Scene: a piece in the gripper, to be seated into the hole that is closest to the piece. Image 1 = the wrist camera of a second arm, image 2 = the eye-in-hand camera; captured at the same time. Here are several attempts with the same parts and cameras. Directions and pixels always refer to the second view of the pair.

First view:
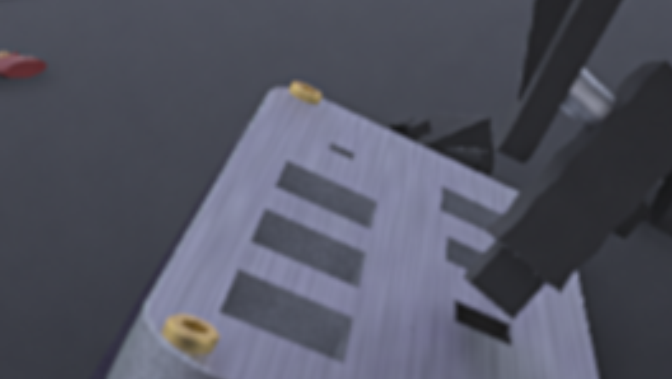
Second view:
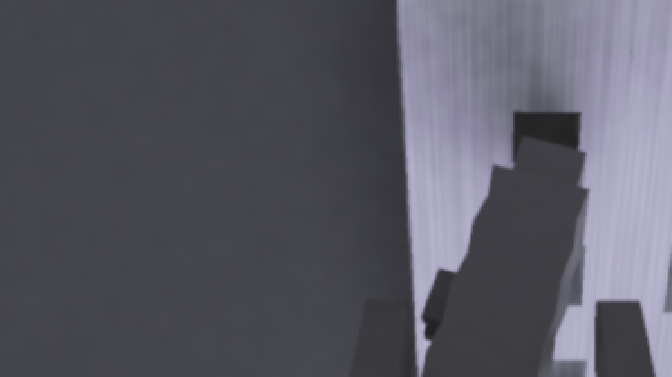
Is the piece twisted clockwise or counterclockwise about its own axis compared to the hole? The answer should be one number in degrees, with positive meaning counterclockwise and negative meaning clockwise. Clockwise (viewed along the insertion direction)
-2

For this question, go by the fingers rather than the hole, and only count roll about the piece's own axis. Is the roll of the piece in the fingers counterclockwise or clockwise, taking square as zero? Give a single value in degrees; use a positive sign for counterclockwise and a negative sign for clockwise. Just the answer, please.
0

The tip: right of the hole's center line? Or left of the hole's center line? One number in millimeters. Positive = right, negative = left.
+0.9

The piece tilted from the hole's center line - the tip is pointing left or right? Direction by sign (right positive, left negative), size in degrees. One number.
+17

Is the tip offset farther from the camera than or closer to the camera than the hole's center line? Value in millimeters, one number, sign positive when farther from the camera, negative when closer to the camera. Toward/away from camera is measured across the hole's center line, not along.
+1.2

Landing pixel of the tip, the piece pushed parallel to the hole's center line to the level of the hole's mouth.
(553, 145)

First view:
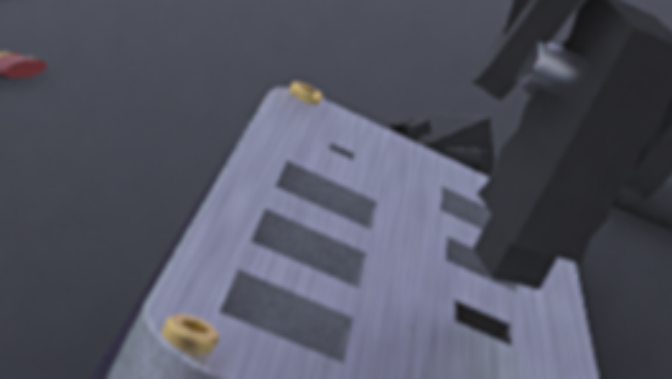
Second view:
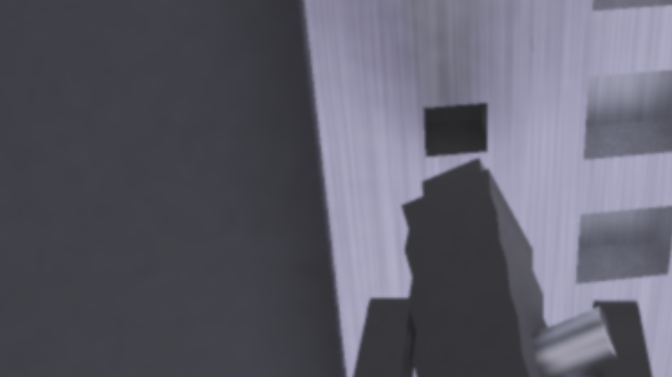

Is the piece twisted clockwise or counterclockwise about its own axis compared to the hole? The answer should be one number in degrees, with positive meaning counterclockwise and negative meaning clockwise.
+22

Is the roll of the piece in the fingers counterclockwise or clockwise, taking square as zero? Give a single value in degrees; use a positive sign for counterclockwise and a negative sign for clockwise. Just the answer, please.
+23

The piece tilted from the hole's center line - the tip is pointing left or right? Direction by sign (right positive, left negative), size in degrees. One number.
-1

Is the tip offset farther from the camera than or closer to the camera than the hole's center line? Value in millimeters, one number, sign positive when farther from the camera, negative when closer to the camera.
+4.0

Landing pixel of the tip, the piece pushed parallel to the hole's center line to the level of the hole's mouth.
(457, 152)

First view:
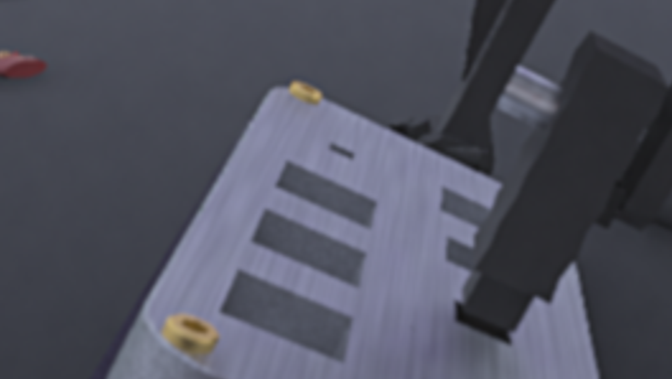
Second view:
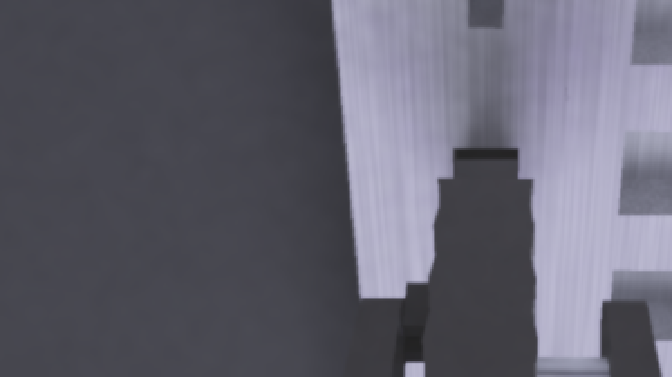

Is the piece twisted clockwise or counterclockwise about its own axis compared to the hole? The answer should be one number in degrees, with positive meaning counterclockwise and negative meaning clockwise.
0

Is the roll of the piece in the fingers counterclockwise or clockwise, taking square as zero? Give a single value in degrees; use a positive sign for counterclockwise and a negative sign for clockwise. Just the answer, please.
0

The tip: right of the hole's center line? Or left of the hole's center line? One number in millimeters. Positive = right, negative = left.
+0.2

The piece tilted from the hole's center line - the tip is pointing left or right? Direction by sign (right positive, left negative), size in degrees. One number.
0

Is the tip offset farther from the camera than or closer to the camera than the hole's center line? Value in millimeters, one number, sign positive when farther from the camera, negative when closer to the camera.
0.0

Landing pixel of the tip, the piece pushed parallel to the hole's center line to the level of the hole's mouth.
(487, 173)

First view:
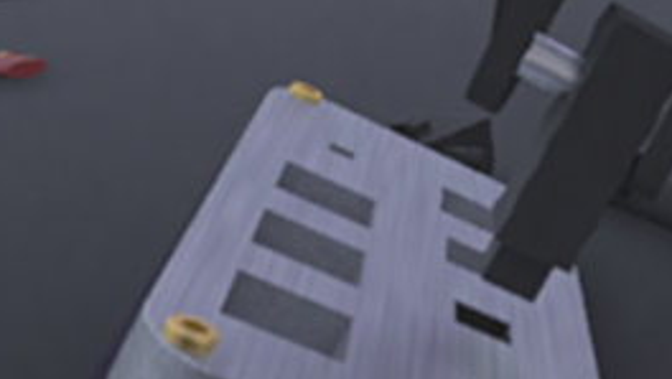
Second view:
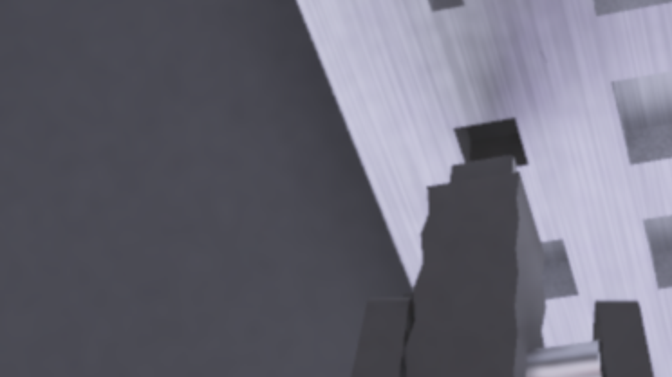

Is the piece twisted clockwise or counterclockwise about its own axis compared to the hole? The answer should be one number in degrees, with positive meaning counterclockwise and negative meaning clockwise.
0

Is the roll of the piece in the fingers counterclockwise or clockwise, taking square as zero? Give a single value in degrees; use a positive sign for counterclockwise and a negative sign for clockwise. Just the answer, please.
+14

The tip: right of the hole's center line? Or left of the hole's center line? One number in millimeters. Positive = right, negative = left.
-0.1

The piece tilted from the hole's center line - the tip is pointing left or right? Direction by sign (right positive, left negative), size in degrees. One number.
+1

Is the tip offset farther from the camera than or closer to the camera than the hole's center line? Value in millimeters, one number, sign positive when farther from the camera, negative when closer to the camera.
0.0

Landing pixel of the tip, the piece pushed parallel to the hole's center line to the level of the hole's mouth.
(490, 146)

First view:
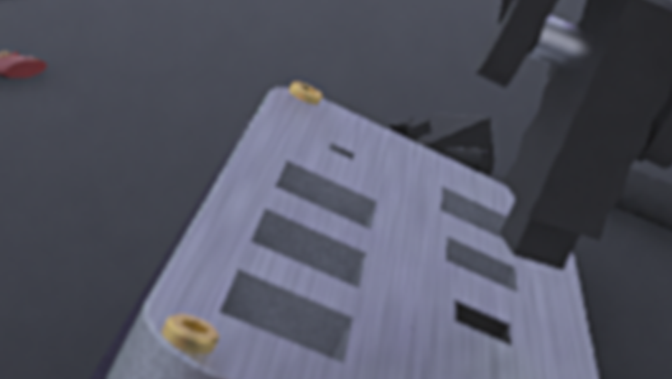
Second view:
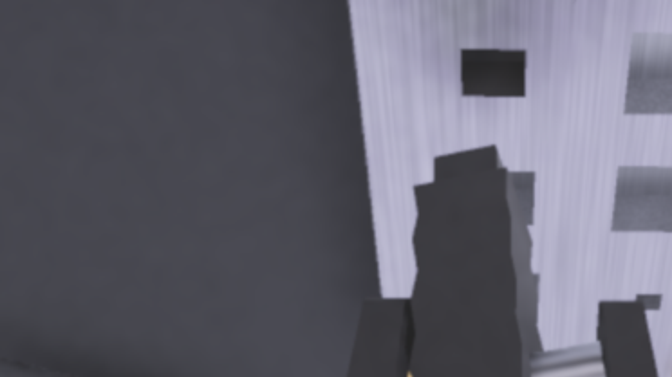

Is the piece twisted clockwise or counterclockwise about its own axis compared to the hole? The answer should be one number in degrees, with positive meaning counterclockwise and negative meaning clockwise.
+13

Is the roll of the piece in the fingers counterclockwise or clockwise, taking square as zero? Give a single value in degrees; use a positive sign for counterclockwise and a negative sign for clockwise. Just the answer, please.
+13

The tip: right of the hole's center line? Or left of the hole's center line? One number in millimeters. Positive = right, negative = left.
-2.3

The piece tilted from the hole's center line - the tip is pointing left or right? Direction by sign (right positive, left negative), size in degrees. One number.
-4

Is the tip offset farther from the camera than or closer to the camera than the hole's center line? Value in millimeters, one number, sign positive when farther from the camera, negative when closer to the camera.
+7.7

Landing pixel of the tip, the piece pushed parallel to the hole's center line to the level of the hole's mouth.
(474, 113)

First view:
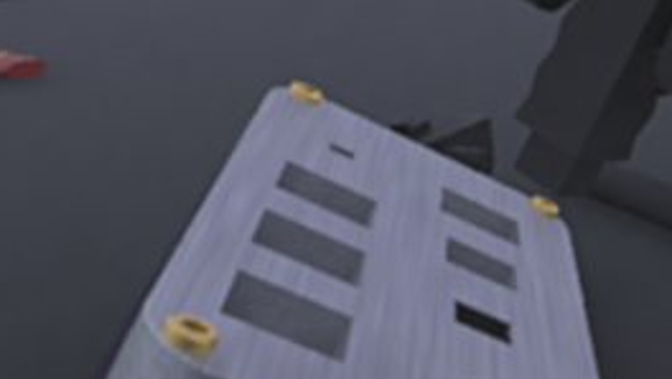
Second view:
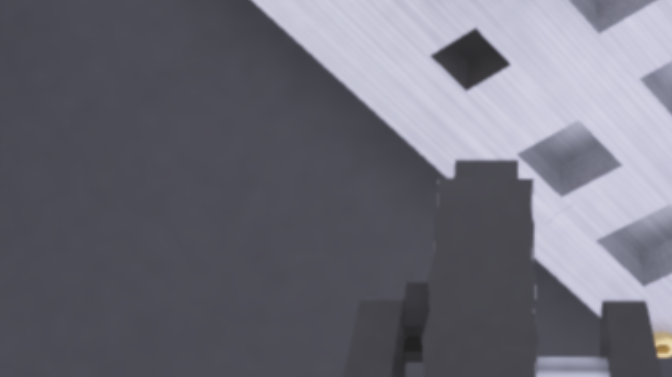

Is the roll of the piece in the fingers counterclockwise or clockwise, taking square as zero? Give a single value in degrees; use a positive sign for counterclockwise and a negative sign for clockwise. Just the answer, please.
0

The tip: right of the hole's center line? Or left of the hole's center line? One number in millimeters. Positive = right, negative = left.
+3.1

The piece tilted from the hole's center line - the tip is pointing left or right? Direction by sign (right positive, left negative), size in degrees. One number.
0

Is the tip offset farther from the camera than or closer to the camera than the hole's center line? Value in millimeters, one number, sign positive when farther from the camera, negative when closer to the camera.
+2.8

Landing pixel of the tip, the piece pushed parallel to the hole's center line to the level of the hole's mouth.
(491, 75)
